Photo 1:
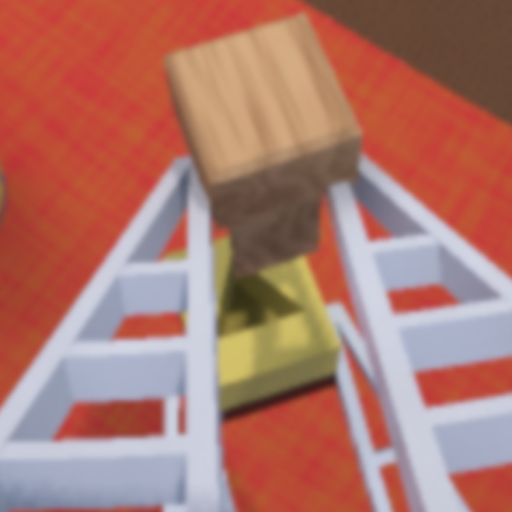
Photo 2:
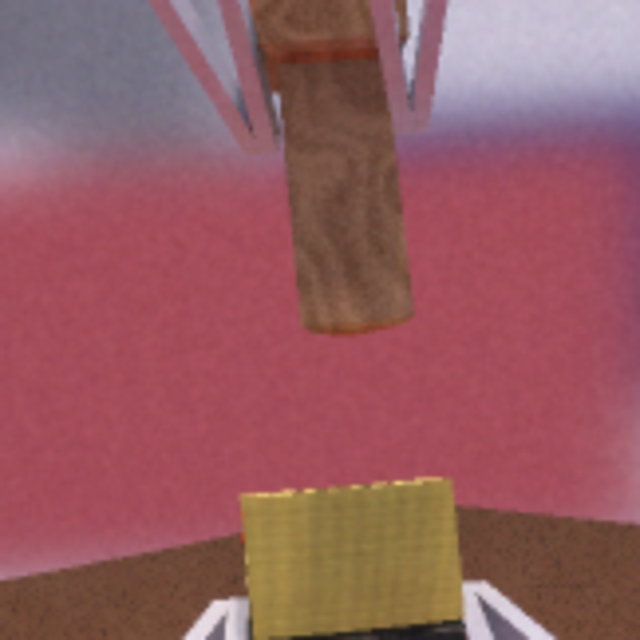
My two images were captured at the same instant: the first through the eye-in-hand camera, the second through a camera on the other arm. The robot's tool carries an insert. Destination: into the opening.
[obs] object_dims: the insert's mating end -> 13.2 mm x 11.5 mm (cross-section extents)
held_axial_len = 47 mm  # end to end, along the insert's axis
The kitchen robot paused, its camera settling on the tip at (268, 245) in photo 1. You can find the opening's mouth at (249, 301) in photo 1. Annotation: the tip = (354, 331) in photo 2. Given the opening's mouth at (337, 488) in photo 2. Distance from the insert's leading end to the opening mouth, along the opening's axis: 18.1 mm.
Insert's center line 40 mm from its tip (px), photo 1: (261, 119)
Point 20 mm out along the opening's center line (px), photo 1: (246, 254)
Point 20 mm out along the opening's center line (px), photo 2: (322, 316)
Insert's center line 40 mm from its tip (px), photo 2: (322, 10)
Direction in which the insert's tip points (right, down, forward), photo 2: [0.11, 0.98, -0.19]
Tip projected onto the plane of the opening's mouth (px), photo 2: (369, 485)
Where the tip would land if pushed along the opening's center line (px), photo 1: (269, 288)
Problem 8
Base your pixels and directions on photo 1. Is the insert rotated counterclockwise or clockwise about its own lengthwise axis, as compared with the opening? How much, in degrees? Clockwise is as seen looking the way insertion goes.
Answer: Counterclockwise, 1 degree
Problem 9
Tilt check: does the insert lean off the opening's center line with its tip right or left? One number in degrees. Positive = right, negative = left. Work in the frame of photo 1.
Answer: +1
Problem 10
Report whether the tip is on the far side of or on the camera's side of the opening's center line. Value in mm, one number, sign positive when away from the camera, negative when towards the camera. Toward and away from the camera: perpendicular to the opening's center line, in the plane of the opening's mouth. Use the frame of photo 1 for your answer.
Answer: +2.2
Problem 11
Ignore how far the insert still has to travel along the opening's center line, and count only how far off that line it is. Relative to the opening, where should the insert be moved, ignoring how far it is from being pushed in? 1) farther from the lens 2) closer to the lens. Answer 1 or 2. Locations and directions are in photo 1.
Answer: 2
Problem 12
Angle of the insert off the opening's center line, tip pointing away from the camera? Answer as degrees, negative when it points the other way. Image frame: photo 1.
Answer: +2
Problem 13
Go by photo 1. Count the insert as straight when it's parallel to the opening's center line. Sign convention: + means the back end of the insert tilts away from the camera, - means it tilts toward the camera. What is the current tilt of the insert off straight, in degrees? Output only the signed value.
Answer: -2
